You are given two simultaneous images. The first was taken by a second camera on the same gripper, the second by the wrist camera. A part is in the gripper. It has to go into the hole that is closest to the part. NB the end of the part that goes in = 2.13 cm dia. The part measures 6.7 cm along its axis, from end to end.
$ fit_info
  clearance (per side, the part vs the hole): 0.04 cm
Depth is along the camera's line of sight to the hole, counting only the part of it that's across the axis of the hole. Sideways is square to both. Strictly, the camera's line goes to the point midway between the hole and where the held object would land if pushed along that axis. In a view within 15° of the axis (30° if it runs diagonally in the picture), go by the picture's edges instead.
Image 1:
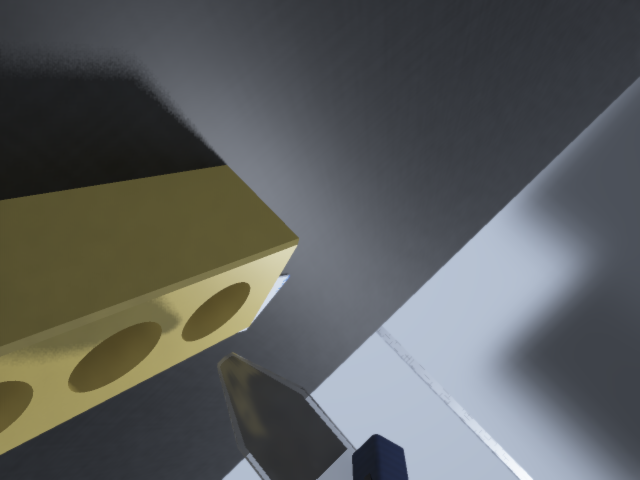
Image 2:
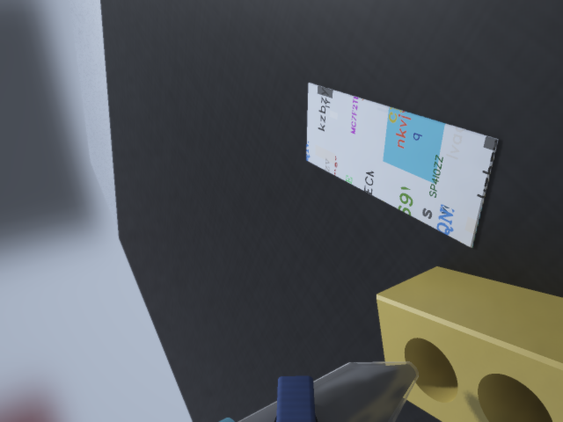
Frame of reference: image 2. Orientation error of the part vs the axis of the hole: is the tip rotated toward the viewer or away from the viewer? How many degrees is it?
0°

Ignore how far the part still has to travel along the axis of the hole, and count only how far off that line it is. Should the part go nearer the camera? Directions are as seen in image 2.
No

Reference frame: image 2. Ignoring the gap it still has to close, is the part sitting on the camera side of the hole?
Yes
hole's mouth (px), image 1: (217, 312)
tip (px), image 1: (225, 359)
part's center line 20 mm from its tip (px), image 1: (274, 420)
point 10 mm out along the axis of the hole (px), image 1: (240, 339)
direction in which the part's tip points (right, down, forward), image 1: [-0.67, -0.67, 0.32]
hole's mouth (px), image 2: (429, 369)
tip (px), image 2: (412, 370)
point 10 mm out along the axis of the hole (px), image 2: (408, 383)
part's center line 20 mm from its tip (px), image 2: (363, 399)
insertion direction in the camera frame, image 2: [0.84, -0.25, 0.47]
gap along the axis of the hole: 10.4 mm
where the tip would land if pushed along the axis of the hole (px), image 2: (434, 356)
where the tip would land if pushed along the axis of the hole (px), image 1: (201, 330)
